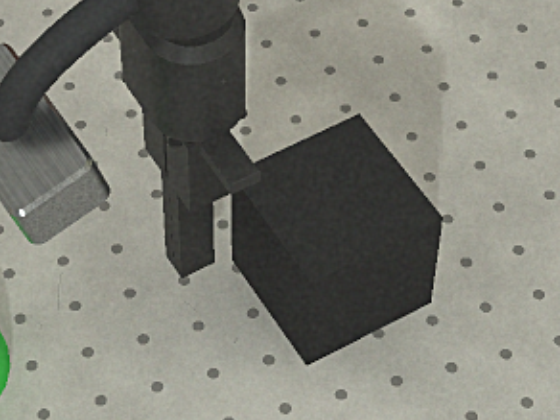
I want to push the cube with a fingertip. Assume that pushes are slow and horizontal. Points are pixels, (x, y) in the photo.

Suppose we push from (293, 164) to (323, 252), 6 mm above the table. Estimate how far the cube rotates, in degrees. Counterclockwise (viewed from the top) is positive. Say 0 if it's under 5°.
0
